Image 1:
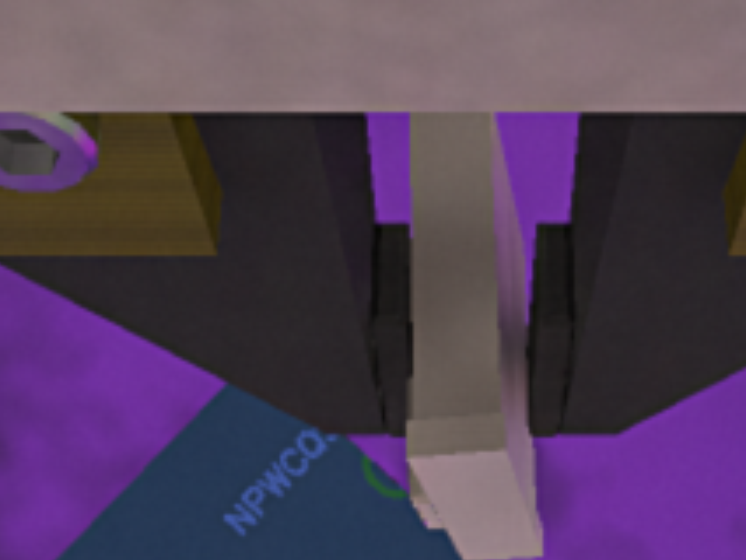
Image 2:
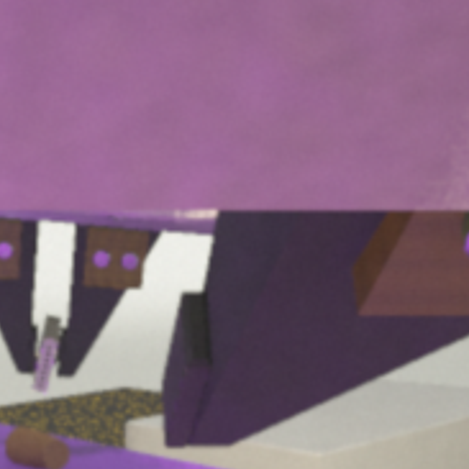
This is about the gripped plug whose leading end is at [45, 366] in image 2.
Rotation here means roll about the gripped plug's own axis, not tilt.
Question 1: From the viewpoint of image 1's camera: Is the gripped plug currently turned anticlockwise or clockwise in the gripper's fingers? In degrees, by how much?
anticlockwise, 9°
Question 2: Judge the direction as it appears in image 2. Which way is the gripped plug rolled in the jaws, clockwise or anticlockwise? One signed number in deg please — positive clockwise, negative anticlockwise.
9
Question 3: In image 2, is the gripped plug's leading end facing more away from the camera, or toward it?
toward
